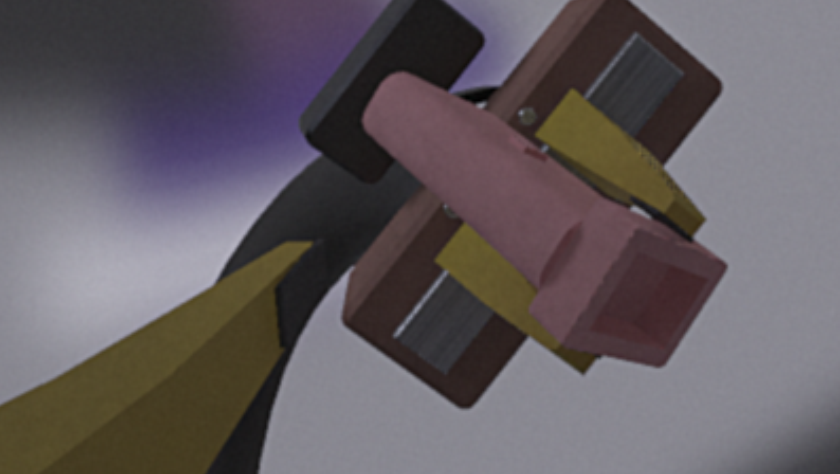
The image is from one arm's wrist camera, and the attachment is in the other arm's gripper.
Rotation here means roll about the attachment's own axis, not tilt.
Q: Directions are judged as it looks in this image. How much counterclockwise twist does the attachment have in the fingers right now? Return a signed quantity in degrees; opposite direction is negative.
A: 10
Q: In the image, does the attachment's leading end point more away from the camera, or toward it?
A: Toward
